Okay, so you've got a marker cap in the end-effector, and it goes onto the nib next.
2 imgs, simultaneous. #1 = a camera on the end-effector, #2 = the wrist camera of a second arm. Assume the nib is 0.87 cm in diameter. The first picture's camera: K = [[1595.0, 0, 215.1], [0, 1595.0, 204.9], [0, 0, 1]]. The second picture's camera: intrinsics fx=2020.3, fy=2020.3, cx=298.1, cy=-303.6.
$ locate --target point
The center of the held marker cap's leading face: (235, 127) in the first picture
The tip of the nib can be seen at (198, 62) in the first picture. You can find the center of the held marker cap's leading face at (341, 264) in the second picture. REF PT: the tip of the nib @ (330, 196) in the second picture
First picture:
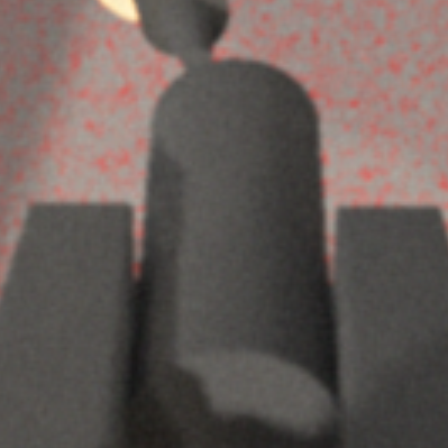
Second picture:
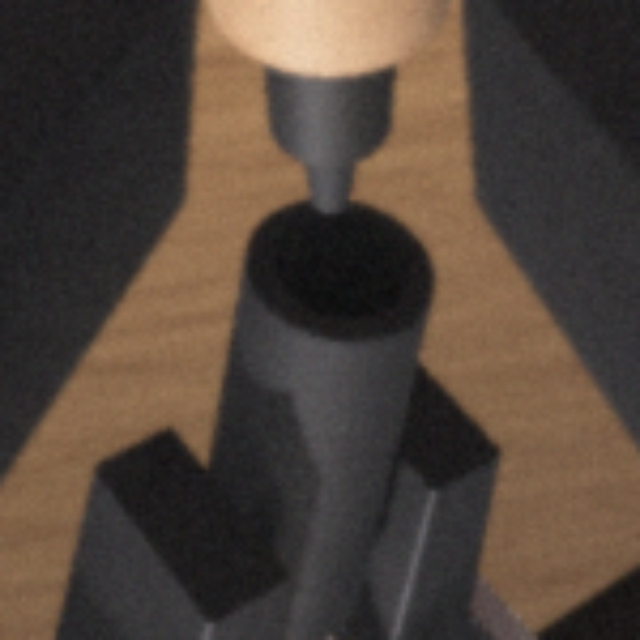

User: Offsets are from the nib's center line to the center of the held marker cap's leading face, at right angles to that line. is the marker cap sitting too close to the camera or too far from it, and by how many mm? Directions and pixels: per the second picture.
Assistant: too far from the camera, 1.6 mm
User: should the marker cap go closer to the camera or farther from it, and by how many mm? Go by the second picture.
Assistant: closer to the camera, 1.6 mm
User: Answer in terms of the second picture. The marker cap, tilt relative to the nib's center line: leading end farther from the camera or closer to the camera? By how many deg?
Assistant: Farther, 6°
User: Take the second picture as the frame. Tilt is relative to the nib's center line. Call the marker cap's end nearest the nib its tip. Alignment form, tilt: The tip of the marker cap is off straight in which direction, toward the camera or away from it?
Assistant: The tip is off straight by 6° away from the camera.
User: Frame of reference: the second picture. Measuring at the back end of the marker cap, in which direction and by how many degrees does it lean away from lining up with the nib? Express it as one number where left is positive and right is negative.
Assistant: +9°
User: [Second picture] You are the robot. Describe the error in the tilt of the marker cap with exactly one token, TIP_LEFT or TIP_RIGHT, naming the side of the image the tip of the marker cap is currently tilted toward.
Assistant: TIP_RIGHT
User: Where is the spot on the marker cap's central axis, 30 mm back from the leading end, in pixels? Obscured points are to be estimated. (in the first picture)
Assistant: (232, 398)
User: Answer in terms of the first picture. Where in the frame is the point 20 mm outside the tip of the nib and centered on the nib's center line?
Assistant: (241, 206)
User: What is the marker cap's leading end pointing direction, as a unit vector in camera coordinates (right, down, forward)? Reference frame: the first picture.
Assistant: [0.02, -0.61, 0.79]
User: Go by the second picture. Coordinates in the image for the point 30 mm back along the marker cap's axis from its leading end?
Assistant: (281, 547)
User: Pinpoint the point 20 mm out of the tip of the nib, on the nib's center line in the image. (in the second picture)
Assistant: (330, 383)
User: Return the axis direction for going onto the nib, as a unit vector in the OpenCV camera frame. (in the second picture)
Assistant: [-0.01, -0.81, -0.59]
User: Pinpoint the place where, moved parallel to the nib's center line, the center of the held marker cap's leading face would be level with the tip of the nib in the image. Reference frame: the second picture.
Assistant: (341, 178)
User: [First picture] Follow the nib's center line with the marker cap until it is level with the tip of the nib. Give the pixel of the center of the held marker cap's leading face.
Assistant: (216, 69)
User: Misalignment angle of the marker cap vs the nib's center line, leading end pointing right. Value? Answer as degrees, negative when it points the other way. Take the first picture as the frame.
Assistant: +10
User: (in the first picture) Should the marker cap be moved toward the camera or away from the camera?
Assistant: toward the camera
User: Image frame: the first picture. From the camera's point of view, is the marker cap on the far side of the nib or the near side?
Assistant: The far side
